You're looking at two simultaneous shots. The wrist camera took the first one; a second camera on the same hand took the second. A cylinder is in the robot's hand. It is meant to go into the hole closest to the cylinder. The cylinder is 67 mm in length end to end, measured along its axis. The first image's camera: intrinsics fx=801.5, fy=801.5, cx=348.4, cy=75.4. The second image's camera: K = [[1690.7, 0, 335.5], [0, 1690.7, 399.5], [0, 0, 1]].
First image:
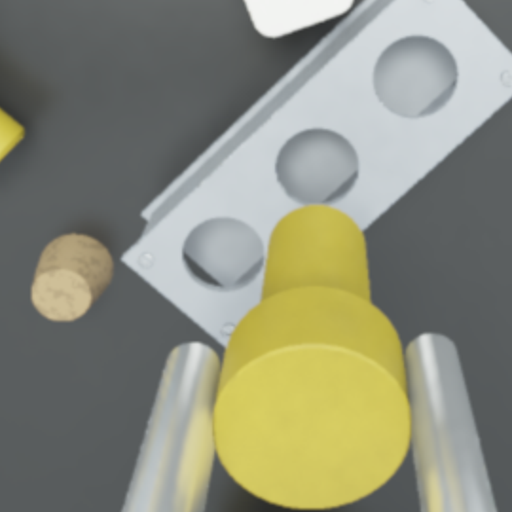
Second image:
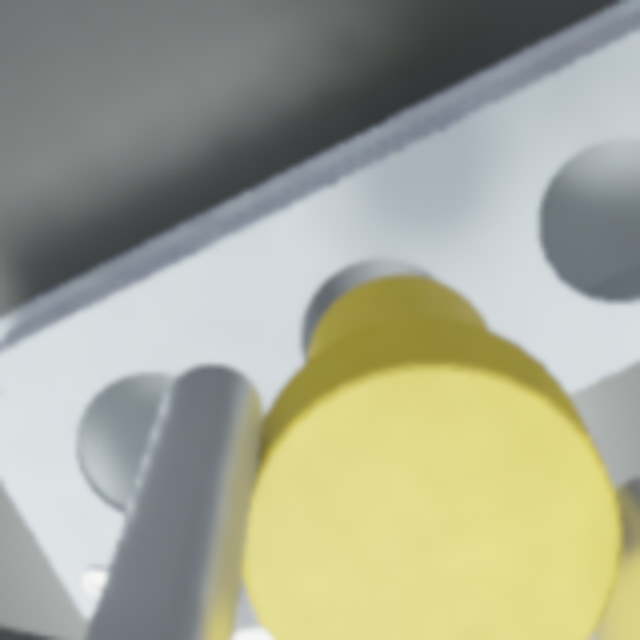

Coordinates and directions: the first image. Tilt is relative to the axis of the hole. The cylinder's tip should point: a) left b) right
a
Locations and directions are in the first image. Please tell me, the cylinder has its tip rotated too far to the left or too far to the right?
Too far to the right.
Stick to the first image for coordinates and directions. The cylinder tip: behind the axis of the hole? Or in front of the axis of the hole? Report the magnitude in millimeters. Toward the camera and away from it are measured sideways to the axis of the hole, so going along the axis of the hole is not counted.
behind, 7.4 mm
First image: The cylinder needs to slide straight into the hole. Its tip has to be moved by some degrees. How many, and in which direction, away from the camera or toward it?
2 degrees, away from the camera.
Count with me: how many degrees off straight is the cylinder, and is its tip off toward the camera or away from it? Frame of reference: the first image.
2 degrees, toward the camera.
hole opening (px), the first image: (317, 168)
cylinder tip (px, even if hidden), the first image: (316, 245)
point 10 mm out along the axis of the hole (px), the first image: (318, 180)
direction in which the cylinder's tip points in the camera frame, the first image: [-0.03, -0.30, 0.95]
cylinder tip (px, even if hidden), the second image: (402, 364)
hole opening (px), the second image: (382, 338)
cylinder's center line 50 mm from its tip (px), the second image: (422, 488)
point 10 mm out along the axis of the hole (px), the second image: (381, 356)
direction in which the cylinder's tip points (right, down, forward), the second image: [0.00, -0.28, 0.96]
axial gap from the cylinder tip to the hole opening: 36.3 mm
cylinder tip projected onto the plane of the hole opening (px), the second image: (402, 295)
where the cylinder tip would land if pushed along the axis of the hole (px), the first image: (314, 191)
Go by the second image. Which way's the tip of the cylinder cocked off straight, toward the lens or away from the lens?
Away
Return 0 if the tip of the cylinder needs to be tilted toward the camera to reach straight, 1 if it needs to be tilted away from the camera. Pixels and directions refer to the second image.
0
